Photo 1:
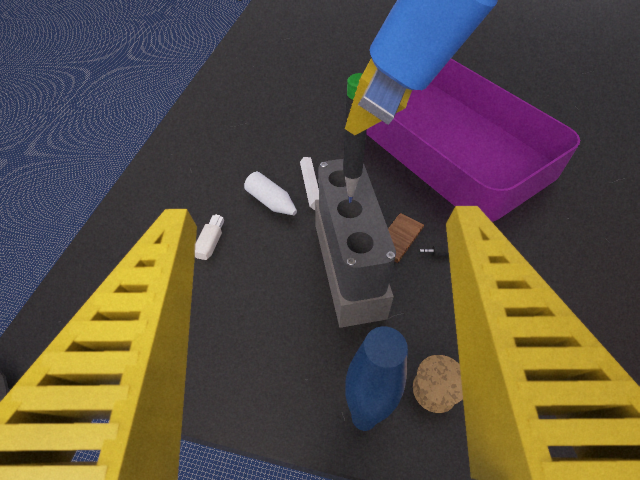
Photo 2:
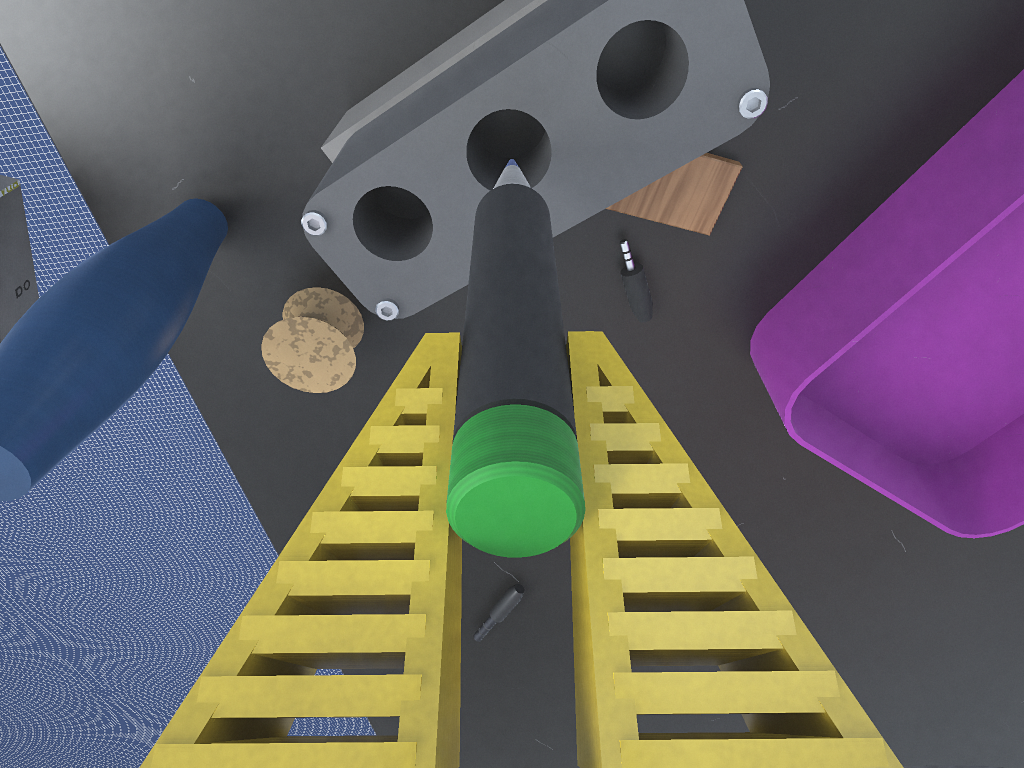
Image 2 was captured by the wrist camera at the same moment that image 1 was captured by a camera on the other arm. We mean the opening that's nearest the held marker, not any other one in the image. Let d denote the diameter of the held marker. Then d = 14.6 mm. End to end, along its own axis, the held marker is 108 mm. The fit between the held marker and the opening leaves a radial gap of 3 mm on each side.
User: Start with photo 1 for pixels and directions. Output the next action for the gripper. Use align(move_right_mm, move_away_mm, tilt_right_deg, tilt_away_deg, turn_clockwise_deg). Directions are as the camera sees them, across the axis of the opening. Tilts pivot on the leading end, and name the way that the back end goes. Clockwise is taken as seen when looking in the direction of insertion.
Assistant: align(0.1, -0.8, 0, 0, 0)
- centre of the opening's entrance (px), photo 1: (349, 208)
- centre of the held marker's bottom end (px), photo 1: (350, 202)
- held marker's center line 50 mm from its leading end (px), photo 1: (353, 154)
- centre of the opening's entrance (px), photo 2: (508, 153)
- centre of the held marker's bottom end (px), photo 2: (512, 162)
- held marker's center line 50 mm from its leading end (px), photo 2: (513, 260)
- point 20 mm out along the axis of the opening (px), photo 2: (508, 184)
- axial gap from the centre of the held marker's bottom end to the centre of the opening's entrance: 6.6 mm
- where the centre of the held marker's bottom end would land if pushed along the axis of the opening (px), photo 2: (512, 152)
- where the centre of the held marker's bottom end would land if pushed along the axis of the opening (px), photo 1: (349, 207)
